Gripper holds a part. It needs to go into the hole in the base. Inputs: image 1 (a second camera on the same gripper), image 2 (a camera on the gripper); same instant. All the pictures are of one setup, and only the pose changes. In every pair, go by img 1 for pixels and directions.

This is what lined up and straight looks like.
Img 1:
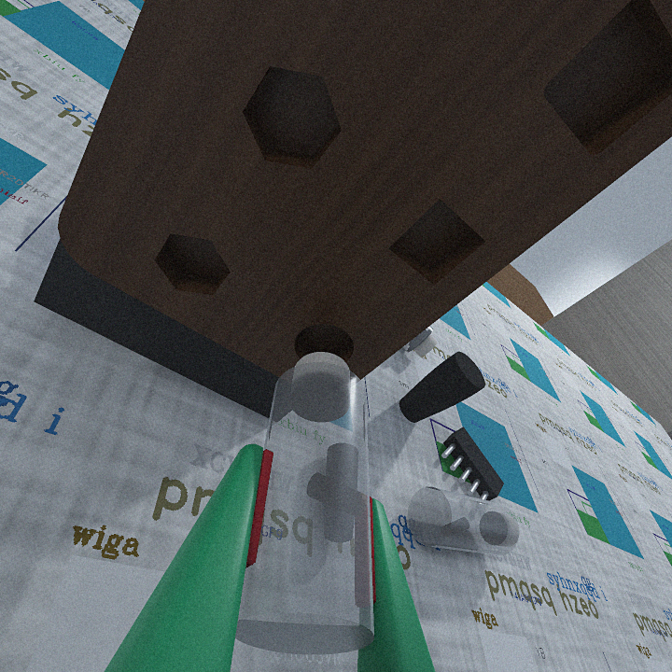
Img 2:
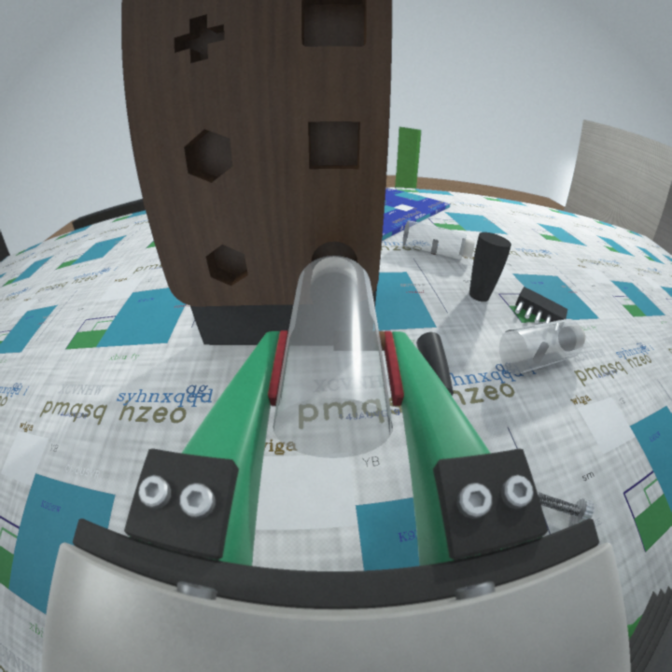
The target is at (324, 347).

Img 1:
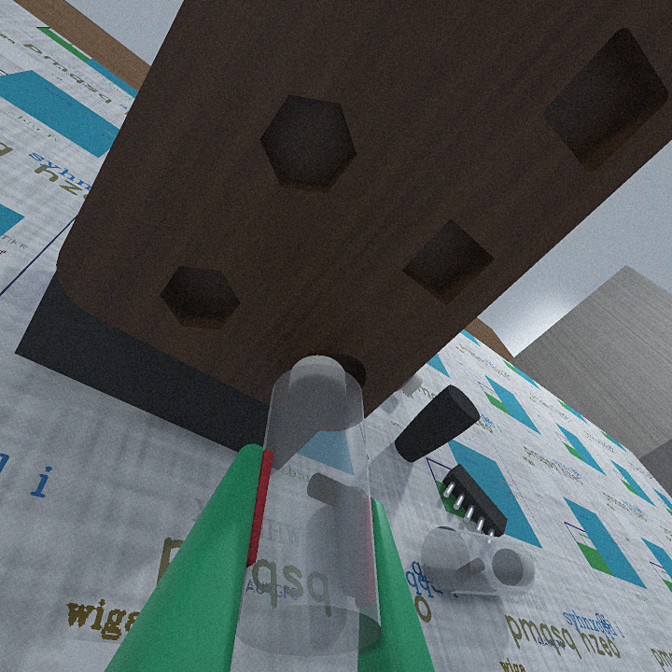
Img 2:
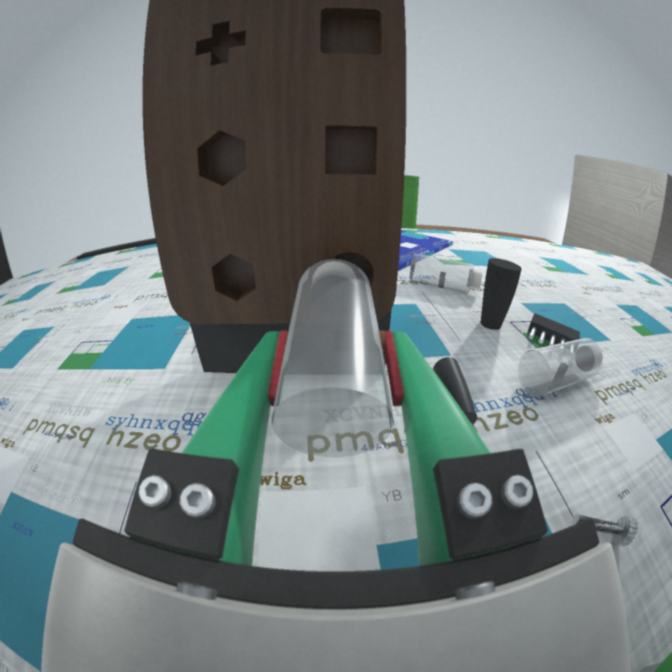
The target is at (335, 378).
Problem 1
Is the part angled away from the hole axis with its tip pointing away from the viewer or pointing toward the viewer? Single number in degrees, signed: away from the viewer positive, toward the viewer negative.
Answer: -4
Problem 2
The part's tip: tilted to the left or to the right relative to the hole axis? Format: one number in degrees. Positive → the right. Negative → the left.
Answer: +4
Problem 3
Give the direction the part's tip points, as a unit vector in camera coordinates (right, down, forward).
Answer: [-0.01, -0.61, 0.79]
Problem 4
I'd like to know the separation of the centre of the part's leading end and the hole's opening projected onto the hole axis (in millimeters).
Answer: 1

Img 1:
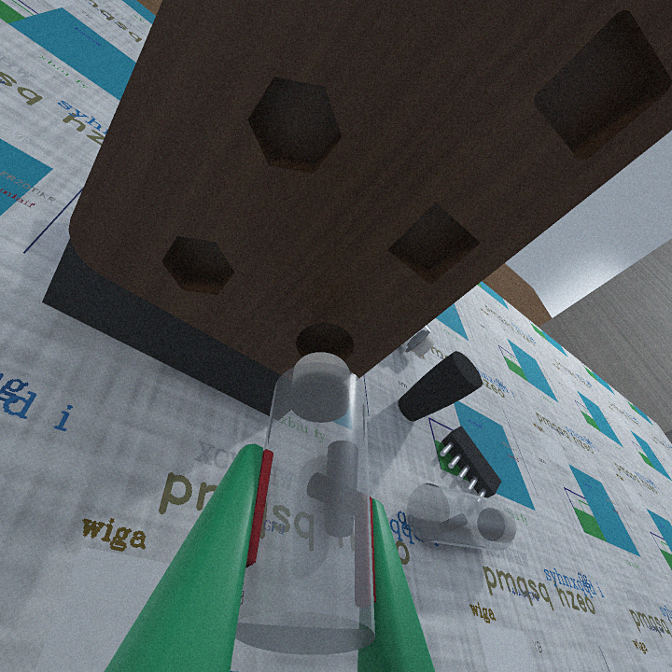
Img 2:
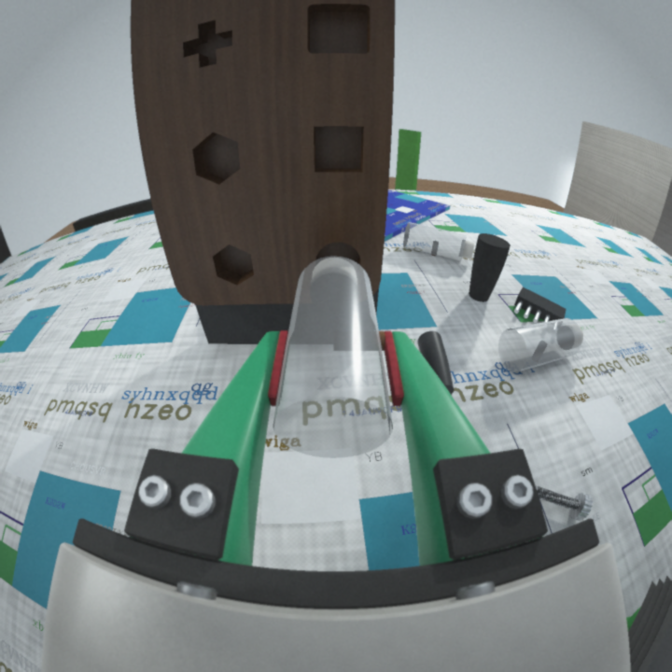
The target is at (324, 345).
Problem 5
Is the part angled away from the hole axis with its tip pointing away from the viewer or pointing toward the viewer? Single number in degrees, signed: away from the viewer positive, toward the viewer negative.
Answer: 0
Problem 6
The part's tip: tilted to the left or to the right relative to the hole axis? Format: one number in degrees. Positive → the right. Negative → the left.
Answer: 0
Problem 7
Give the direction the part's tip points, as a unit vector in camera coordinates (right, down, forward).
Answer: [0.02, -0.65, 0.76]
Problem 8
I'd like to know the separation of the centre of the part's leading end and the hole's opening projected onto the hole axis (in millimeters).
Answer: 13

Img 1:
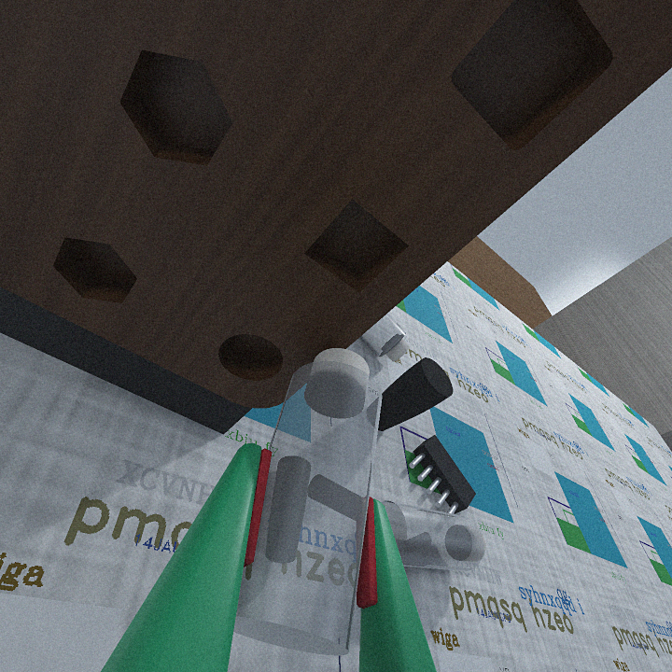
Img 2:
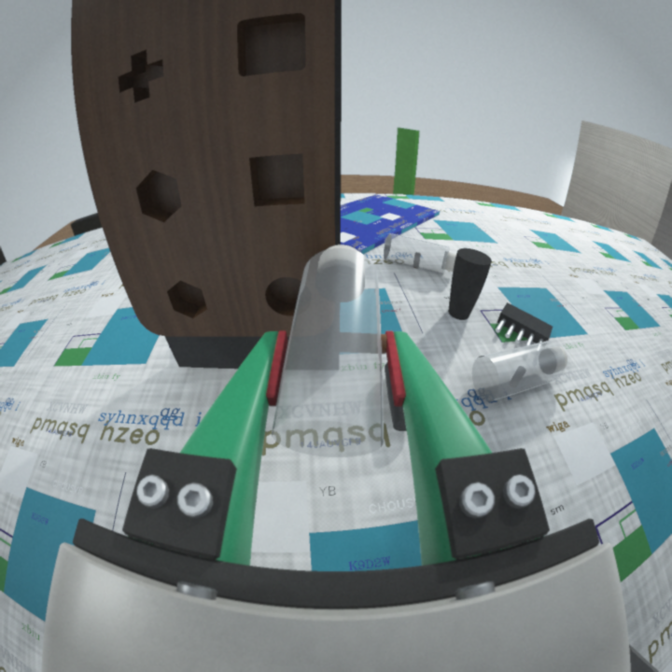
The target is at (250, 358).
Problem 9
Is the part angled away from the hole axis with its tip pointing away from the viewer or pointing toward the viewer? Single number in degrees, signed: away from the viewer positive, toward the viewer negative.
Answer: -6
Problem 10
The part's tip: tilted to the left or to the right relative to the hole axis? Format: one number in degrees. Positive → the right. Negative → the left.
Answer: +8
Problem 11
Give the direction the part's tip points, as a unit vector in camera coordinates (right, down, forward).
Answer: [0.18, -0.70, 0.69]
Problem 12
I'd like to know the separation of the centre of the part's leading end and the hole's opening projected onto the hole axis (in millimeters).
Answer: 1
